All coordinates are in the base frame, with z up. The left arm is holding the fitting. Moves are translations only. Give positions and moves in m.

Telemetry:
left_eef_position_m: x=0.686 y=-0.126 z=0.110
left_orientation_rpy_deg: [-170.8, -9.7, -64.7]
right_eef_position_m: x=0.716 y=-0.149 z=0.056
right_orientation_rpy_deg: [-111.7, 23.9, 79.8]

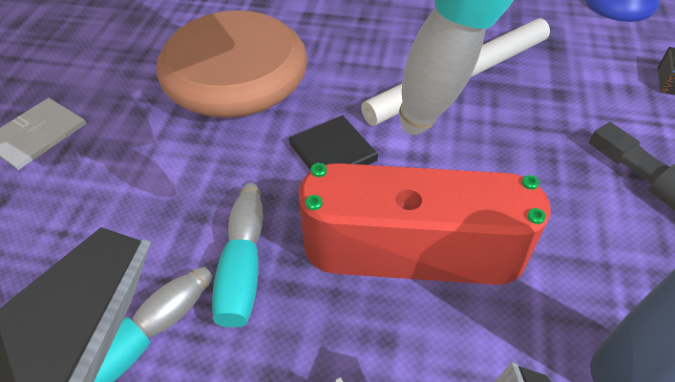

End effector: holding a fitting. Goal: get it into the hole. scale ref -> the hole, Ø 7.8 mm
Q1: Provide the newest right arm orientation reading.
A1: [-111.7, 23.9, 79.8]
